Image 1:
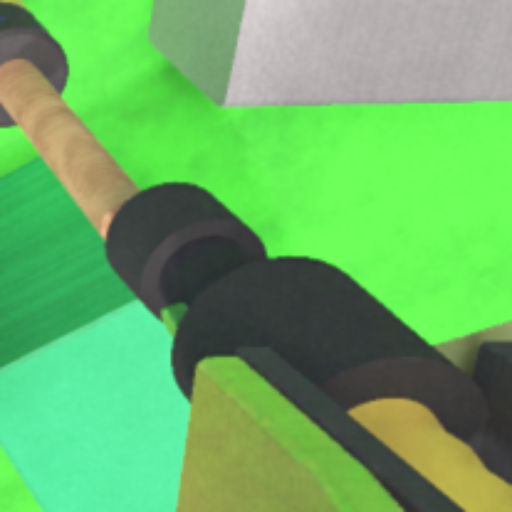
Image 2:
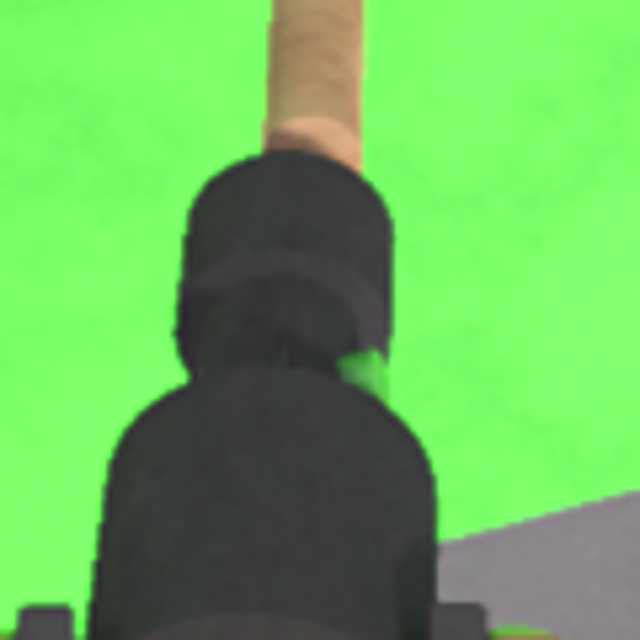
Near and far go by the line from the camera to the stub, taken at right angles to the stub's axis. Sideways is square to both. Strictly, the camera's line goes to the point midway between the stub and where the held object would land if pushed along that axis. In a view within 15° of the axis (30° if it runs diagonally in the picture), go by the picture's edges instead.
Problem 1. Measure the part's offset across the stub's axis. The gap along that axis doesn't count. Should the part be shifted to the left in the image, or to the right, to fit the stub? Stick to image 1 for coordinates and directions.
It should be shifted to the left.

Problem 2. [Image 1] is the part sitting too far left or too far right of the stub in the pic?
too far right

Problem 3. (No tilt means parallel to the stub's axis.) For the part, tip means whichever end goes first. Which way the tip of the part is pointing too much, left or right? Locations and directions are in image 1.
It points too much to the left.

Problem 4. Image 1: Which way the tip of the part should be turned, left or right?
It should be turned to the right.
